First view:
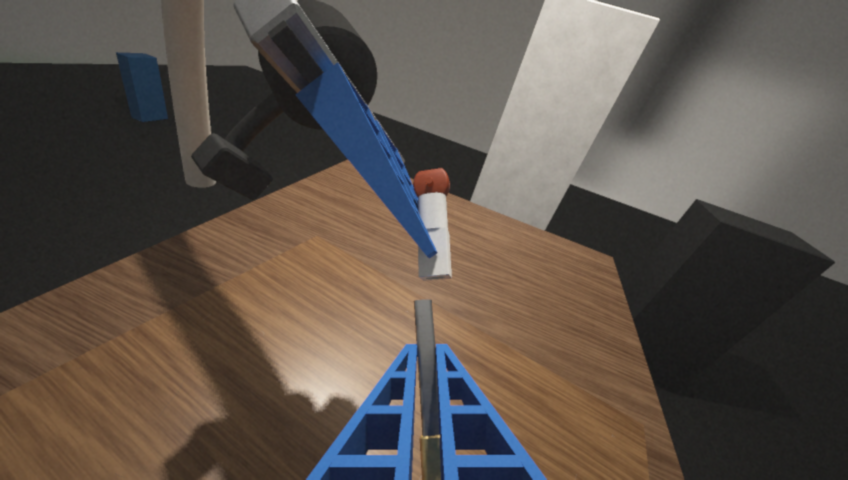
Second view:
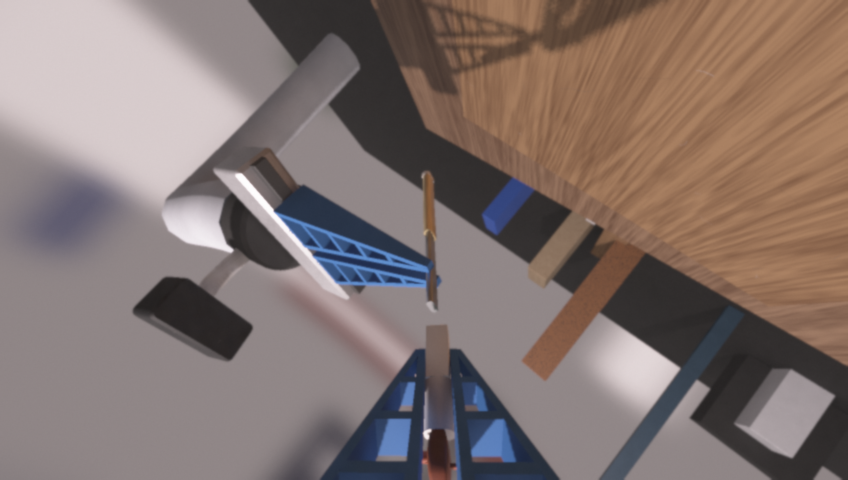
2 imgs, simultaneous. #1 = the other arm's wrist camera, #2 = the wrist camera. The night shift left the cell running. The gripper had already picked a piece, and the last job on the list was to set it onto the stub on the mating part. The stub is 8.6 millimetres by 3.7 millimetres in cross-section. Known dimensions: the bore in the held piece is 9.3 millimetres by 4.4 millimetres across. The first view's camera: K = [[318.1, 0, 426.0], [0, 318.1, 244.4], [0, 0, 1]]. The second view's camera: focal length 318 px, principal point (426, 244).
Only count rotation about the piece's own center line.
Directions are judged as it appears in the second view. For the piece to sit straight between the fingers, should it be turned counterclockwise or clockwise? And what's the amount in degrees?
clockwise, 5.1°
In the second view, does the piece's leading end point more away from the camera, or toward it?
away
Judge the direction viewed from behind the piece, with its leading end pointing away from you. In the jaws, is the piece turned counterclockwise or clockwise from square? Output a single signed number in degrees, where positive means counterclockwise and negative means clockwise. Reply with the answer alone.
+5.1
